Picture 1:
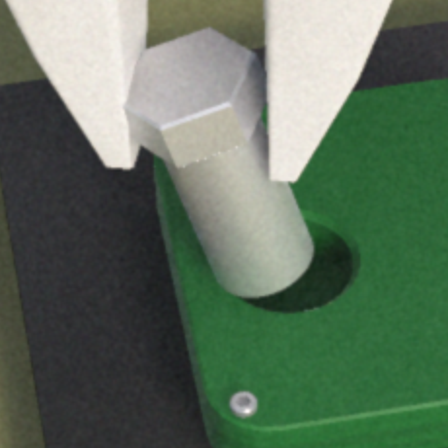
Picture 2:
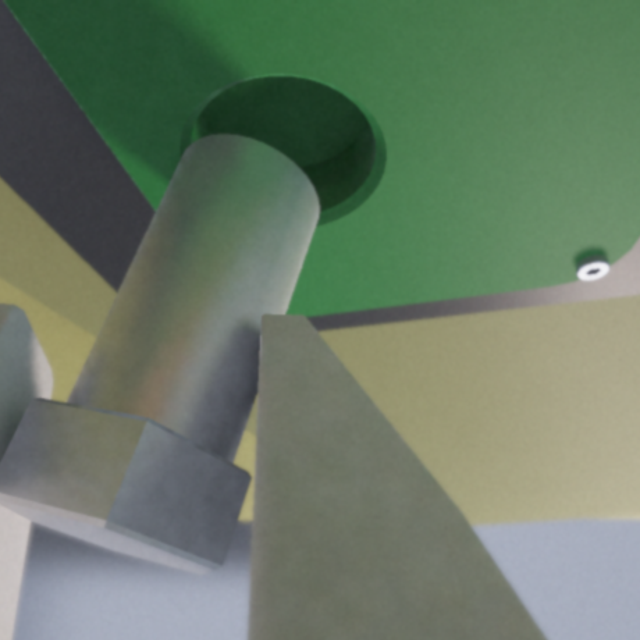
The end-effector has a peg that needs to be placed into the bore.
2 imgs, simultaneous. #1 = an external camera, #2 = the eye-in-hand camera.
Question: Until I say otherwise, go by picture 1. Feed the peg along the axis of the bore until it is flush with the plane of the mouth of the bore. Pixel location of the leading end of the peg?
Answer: (264, 269)
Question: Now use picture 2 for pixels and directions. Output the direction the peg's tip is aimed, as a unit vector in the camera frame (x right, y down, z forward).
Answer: [0.27, -0.89, 0.36]
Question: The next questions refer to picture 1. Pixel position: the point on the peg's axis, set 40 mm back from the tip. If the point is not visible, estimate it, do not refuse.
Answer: (189, 84)
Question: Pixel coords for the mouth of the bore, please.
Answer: (289, 260)
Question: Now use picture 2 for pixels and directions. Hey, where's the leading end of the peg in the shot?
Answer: (249, 194)
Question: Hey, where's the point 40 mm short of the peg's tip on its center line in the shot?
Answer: (116, 522)
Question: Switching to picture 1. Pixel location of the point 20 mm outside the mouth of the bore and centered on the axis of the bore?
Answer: (287, 175)
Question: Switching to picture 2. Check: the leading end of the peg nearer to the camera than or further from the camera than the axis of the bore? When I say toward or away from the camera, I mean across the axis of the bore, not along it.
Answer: Further
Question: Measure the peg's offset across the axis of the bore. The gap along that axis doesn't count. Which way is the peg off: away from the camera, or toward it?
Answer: away
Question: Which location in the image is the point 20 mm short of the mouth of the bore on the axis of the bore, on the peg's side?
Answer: (280, 317)
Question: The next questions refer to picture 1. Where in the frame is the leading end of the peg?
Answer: (264, 259)
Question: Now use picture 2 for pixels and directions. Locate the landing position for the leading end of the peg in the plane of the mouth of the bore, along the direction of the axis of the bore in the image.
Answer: (250, 177)
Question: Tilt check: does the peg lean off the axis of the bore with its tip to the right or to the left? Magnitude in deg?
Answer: Right, 16°
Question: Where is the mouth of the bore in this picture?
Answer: (283, 164)
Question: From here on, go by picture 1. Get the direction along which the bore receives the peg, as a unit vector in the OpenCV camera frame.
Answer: [0.03, 0.72, 0.69]
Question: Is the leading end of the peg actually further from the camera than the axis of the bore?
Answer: No
